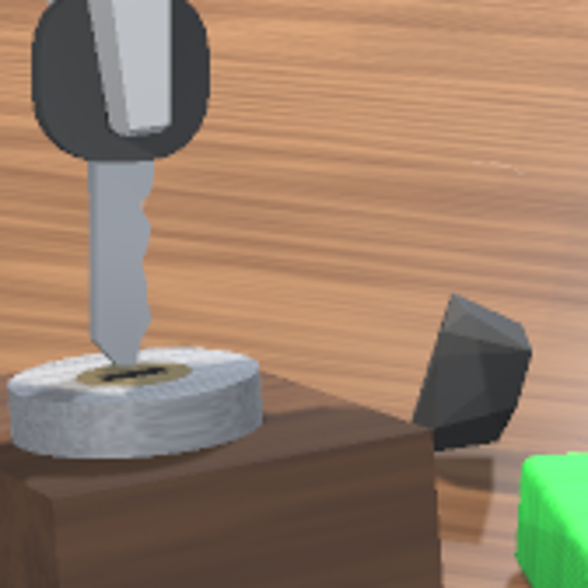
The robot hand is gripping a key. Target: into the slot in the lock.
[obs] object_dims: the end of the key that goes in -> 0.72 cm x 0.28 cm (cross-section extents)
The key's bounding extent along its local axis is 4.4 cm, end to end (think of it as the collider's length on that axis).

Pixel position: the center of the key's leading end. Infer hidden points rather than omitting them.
x=123, y=363

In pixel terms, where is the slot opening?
x=133, y=374

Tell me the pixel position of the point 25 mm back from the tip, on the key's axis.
x=121, y=145

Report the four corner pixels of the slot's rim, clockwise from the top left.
x=95, y=377, x=159, y=366, x=171, y=371, x=107, y=382

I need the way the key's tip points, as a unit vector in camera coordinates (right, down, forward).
[0.01, 1.00, -0.01]

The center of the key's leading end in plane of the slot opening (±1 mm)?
yes

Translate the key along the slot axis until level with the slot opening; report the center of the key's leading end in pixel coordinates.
x=123, y=365

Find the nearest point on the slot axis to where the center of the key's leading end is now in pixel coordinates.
x=133, y=372

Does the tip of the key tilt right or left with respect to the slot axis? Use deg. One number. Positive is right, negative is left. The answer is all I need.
-4

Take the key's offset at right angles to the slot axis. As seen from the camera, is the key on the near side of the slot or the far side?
far

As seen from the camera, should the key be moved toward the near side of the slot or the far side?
near

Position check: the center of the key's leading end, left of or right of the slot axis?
left
